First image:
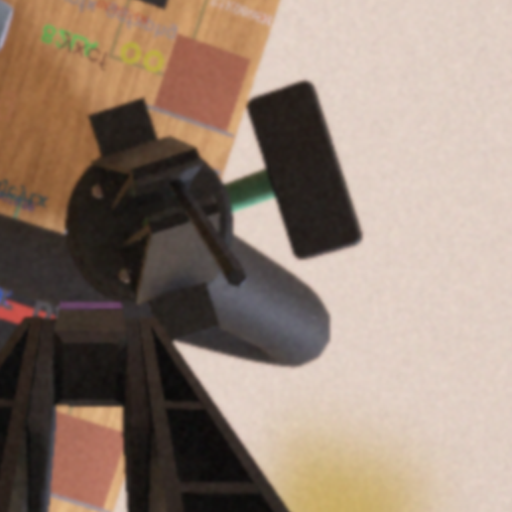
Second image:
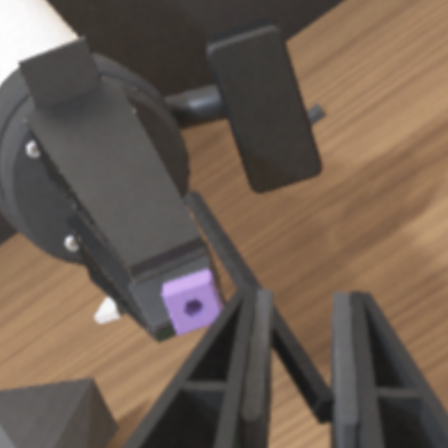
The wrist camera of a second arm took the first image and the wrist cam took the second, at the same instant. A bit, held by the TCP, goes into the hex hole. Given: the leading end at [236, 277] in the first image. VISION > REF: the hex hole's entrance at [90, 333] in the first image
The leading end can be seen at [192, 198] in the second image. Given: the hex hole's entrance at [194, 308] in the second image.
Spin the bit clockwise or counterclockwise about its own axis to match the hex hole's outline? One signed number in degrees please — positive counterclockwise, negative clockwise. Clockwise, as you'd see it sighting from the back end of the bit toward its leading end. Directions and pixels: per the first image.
18.7

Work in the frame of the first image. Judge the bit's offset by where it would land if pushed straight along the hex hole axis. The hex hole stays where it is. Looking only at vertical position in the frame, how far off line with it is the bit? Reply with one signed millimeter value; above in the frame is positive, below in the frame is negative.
+7.9 mm

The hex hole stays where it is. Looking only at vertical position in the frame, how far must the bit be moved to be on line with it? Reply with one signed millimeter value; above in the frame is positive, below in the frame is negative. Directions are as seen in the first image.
-7.9 mm

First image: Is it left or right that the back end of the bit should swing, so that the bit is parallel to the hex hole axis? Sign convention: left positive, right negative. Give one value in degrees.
-1.7

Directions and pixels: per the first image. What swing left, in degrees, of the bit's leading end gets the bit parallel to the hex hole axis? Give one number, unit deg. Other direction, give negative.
1.7

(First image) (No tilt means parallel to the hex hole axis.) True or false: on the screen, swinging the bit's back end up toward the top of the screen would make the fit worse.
True

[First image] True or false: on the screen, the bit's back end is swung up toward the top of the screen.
True
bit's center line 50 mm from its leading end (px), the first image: [193, 211]
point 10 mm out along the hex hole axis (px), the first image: [90, 321]
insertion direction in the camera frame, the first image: [0.00, 0.04, -1.00]
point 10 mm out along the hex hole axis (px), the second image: [195, 329]
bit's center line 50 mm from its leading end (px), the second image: [256, 298]
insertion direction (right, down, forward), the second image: [-0.09, -0.27, 0.96]
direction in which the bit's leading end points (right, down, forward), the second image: [-0.25, -0.24, 0.94]
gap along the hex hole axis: 8.0 mm
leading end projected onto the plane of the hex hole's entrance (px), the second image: [192, 186]
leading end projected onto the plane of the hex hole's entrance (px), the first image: [245, 284]
